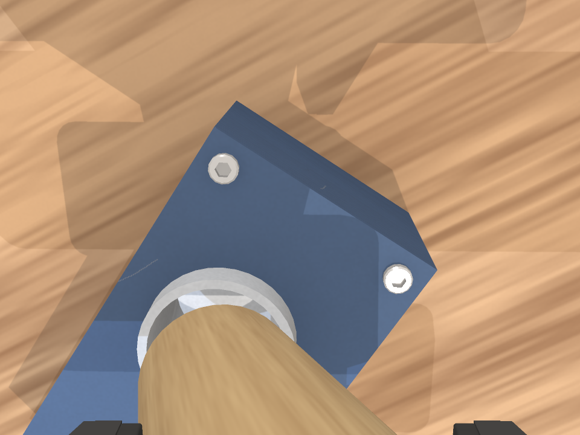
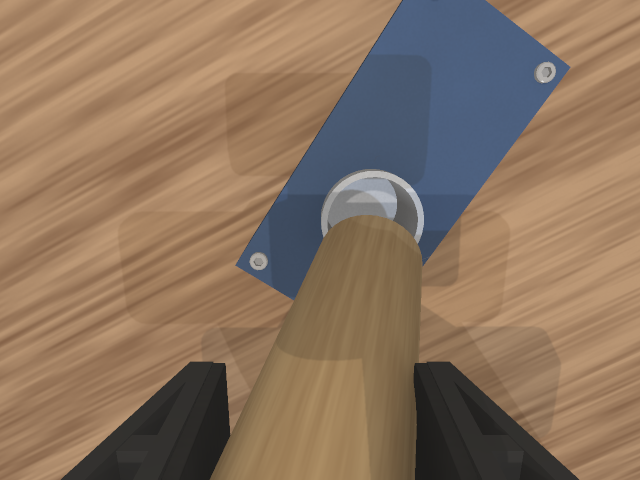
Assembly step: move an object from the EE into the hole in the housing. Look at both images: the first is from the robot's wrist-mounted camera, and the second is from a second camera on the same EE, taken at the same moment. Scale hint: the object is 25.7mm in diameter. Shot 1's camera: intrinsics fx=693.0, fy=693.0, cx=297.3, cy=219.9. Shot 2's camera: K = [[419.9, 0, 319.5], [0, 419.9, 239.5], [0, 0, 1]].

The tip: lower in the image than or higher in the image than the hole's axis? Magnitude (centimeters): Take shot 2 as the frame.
0.51 cm lower

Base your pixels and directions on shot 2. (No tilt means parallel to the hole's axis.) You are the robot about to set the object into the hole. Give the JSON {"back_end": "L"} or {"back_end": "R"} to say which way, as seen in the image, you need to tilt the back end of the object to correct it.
{"back_end": "R"}

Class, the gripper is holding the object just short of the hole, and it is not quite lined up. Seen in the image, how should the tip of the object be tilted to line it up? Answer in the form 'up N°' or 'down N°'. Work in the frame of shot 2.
down 14°

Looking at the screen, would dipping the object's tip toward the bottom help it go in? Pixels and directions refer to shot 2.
Yes
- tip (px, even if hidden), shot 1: [219, 381]
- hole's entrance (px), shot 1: [216, 354]
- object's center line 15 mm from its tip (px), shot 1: [231, 408]
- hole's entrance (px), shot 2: [372, 222]
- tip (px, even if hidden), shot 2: [370, 257]
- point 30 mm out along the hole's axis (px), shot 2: [391, 249]
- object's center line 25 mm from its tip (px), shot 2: [354, 320]
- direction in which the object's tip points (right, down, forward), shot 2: [0.23, -0.47, 0.85]
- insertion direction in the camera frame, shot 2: [-0.02, -0.24, 0.97]
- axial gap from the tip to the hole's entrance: 1.92 cm
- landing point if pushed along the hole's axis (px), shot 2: [361, 239]
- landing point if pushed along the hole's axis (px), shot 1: [231, 329]

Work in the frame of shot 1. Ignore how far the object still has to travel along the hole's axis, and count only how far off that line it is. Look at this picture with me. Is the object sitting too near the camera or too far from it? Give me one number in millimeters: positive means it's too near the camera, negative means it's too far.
+5.7 mm
